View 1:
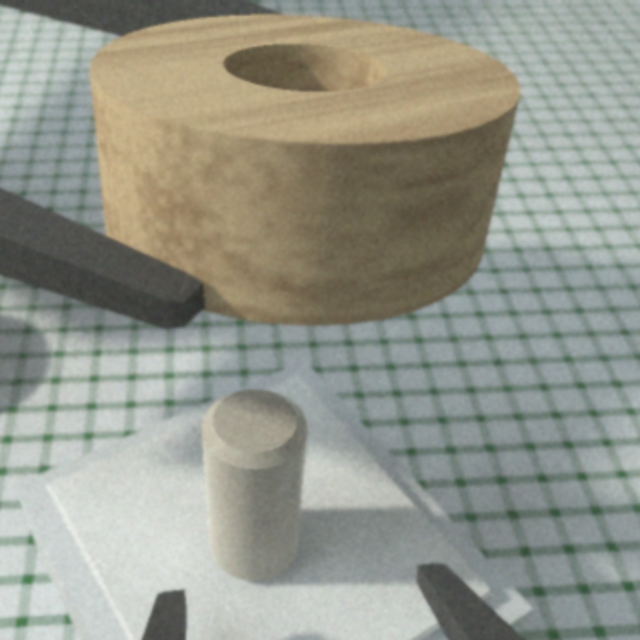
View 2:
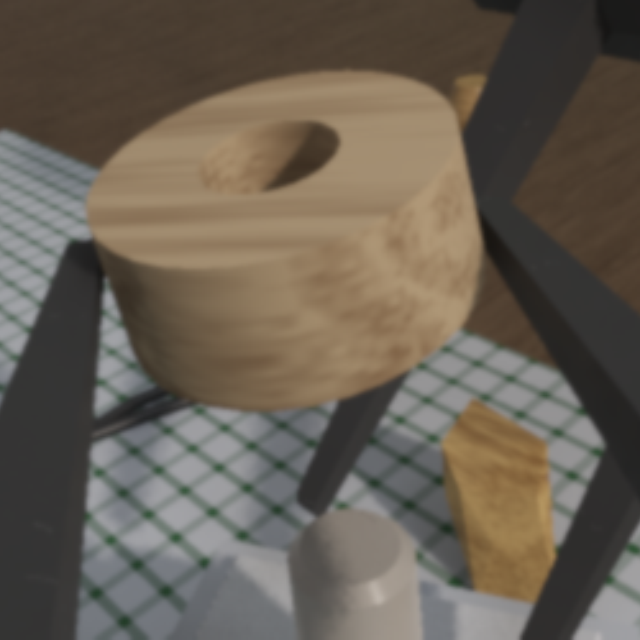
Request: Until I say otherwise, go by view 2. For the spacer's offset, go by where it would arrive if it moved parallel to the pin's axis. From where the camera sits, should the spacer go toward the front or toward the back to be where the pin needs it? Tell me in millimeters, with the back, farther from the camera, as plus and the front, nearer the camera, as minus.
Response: -4 mm
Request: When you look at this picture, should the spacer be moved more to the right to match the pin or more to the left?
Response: right
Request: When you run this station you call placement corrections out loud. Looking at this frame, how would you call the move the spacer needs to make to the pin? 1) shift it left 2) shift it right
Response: 2
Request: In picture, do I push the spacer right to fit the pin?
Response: Yes
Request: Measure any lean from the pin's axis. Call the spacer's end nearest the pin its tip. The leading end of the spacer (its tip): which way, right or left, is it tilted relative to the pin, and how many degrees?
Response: Right, 8°
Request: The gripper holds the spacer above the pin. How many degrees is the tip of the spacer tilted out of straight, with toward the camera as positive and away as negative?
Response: -5°
